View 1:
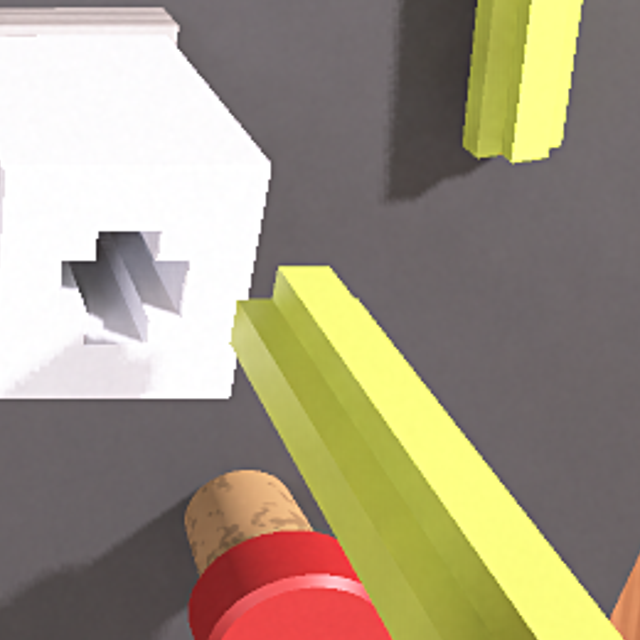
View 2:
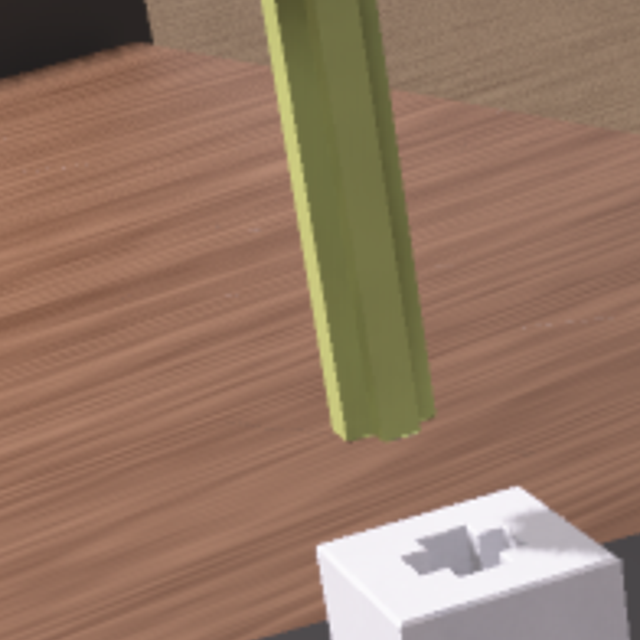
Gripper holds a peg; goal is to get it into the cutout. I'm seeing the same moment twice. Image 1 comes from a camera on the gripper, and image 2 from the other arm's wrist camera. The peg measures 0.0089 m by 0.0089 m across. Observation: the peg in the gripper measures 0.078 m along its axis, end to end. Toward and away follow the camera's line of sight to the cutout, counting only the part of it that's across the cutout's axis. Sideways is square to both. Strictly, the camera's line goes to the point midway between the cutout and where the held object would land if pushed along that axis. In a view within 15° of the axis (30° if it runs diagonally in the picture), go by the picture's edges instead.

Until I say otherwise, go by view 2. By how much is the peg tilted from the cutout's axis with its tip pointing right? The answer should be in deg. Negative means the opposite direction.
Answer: 0
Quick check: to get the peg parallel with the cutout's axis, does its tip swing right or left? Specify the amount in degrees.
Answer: 0°
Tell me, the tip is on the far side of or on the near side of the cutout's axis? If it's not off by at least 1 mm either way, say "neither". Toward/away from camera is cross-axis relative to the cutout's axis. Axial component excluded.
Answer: Far side
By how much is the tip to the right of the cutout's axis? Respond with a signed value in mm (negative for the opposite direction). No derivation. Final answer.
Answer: -5
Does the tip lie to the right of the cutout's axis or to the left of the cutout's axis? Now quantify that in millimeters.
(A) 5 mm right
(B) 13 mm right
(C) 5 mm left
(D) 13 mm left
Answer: C
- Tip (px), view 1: (291, 319)
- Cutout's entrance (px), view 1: (121, 290)
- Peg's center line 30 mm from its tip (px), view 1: (449, 559)
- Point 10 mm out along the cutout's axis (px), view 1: (146, 346)
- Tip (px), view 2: (384, 425)
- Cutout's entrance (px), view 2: (463, 550)
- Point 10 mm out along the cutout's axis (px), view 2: (448, 448)
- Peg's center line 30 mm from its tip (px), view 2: (334, 102)
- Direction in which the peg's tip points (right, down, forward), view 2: [0.16, 0.87, 0.46]
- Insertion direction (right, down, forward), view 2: [0.16, 0.87, 0.46]
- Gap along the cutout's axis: 9 mm
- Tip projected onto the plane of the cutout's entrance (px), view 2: (398, 518)
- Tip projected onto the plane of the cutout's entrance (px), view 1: (257, 267)
